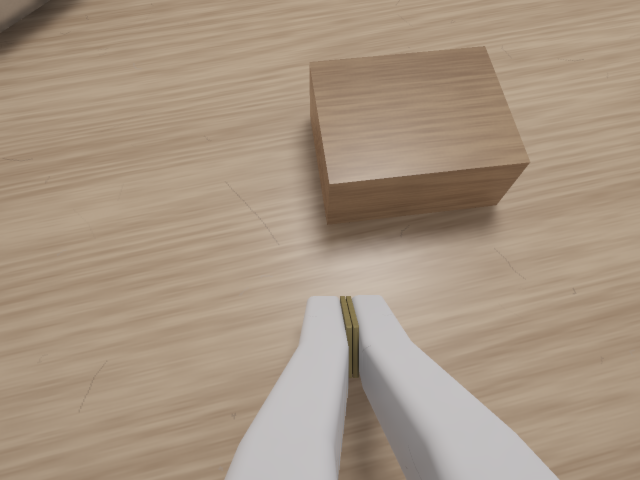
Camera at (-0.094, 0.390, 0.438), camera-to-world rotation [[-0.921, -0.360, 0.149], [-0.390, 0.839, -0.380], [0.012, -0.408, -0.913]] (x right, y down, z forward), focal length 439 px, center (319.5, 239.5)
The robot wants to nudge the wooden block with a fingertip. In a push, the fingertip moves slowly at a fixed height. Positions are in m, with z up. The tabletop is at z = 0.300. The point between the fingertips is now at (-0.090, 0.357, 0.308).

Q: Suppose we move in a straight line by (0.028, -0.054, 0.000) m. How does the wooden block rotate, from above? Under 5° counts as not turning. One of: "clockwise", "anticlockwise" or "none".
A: clockwise

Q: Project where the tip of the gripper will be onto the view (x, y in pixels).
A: (329, 150)
